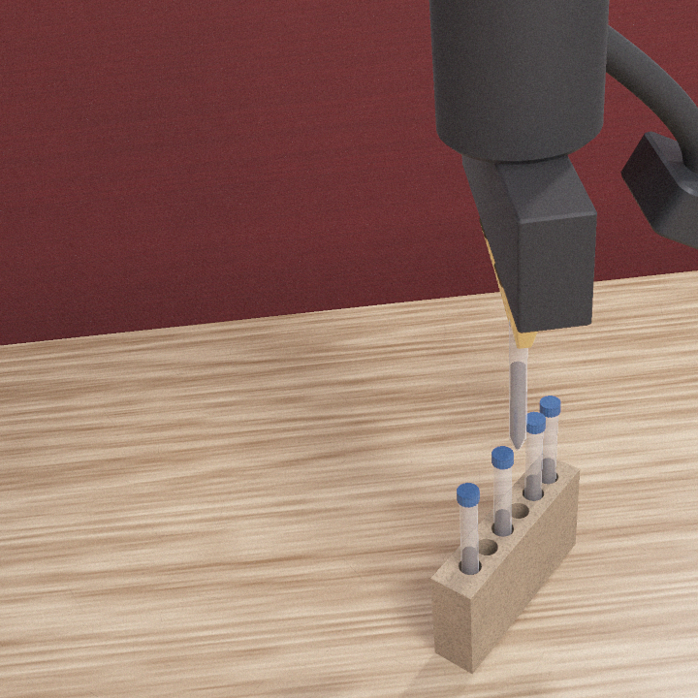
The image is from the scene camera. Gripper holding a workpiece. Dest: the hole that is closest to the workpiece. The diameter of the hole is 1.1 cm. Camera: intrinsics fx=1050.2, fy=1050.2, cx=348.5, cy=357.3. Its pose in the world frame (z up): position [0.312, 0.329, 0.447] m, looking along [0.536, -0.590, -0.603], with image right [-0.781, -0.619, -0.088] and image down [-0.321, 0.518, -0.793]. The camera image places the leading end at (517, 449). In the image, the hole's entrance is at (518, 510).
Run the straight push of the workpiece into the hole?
Yes. It's lined up and straight, so slide it straight in.
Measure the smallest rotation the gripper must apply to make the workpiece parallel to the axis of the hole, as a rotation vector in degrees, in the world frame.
[-1, -1, 0]
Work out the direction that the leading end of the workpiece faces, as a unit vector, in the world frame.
[-0.01, 0.01, -1.00]
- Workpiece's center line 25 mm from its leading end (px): (517, 409)
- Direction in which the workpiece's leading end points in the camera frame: [0.09, 0.80, 0.59]
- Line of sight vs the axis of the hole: 44°
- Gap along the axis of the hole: 41.8 mm
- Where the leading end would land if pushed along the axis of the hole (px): (516, 510)
